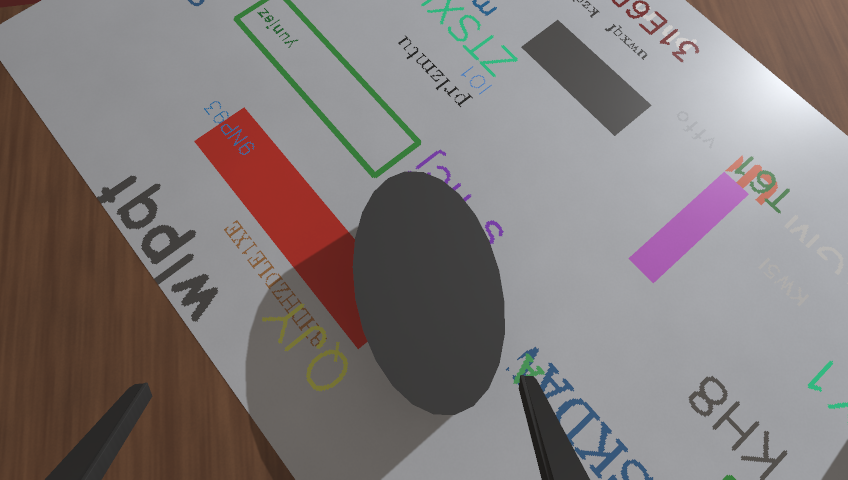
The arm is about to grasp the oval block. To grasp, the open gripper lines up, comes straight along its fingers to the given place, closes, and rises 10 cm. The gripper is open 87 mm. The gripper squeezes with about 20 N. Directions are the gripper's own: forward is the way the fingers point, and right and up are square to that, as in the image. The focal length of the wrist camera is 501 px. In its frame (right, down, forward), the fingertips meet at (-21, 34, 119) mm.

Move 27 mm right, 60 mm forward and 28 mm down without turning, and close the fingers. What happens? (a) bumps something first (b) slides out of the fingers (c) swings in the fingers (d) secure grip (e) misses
d
